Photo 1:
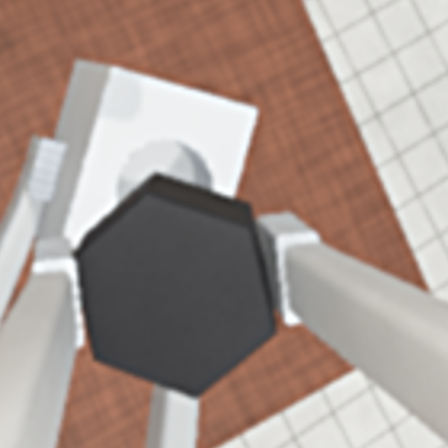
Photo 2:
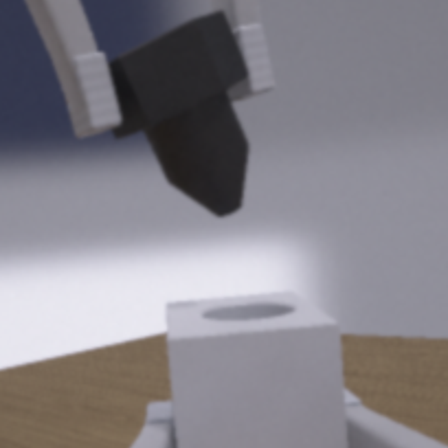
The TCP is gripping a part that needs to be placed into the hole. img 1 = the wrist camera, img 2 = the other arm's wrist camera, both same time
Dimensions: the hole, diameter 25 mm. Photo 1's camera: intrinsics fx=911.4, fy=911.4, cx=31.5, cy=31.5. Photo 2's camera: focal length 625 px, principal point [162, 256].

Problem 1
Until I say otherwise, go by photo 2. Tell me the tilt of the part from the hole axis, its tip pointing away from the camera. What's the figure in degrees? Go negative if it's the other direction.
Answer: +12
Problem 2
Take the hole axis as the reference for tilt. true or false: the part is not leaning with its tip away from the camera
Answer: false
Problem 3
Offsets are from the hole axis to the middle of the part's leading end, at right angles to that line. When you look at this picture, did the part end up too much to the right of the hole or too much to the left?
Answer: left
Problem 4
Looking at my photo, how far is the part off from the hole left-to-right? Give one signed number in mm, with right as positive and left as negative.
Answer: -3 mm
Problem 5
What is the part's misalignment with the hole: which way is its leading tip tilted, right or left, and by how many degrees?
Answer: Right, 19 degrees
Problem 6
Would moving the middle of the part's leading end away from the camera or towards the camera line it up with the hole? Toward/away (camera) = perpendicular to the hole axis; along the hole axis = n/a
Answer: away
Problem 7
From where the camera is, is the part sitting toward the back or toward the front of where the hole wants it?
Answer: front
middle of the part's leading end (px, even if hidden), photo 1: [186, 224]
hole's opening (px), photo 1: [166, 190]
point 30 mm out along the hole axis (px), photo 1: [208, 215]
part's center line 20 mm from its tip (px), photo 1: [180, 251]
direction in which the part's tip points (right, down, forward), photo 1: [0.23, -0.06, 0.97]
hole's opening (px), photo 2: [247, 310]
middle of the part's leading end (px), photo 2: [229, 211]
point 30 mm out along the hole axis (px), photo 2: [238, 198]
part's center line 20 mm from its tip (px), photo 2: [197, 141]
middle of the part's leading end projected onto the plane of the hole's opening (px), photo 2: [238, 313]
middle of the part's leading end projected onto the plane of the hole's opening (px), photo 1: [152, 200]
